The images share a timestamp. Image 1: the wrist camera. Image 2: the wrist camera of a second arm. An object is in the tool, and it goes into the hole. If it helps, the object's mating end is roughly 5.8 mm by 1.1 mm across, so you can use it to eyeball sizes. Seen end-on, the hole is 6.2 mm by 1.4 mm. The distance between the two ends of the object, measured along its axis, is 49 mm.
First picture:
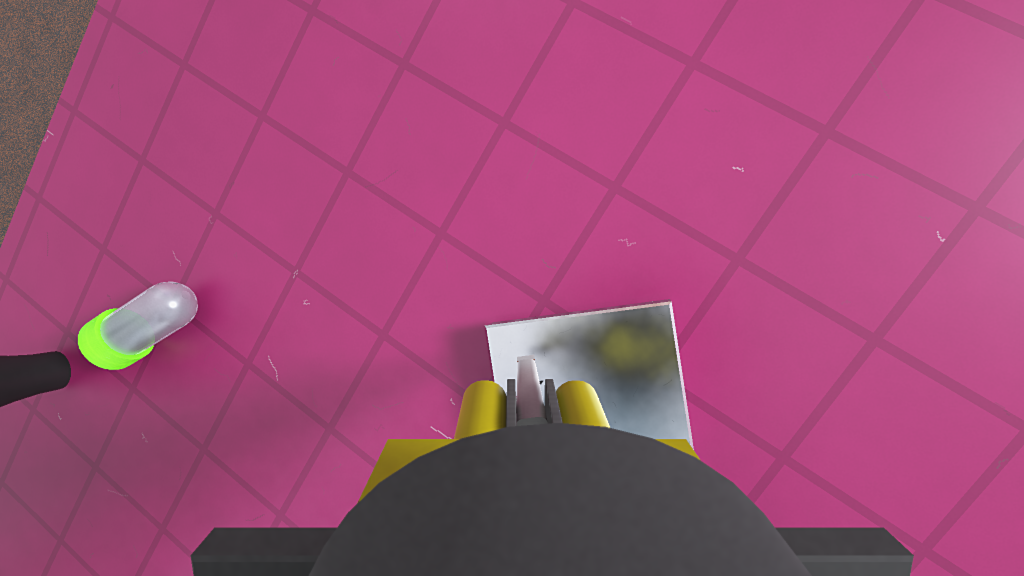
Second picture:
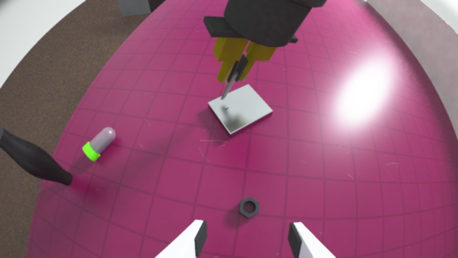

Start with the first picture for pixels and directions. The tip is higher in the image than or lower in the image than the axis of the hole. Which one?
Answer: higher

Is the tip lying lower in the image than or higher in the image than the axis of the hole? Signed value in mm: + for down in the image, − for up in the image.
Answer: -10

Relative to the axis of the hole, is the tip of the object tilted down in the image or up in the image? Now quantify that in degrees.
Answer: up, 9 degrees

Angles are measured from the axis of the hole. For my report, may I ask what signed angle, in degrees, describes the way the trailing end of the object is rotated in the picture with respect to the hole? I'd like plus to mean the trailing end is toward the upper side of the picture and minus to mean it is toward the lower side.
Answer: -9°

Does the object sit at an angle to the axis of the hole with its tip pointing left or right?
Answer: left

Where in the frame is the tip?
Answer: [525, 357]

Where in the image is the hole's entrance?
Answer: [535, 383]

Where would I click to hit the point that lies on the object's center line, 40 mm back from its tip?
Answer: [530, 410]

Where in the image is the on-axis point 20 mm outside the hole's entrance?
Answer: [522, 398]

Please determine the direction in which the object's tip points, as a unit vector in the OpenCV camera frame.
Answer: [0.00, -0.20, 0.98]

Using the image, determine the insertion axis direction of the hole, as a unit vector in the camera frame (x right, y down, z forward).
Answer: [0.26, -0.04, 0.97]

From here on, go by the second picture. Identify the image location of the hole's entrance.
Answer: [226, 108]

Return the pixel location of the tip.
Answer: [222, 99]

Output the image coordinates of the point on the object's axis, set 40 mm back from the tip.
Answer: [232, 78]

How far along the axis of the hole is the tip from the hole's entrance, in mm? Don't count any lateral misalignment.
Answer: 7 mm

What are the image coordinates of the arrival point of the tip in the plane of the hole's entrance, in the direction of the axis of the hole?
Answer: [222, 103]

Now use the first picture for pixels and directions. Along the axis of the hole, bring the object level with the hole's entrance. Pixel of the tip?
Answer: [530, 353]

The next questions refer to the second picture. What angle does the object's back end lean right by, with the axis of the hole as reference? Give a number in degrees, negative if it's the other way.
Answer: +17

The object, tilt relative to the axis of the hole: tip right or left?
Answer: left

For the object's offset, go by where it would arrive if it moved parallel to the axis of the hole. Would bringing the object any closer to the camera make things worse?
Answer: No

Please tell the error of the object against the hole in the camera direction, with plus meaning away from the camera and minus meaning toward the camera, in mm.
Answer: +9 mm

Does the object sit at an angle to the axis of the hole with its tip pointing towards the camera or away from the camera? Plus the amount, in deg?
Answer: away, 3 degrees

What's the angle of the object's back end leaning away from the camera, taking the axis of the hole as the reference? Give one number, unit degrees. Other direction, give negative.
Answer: -3
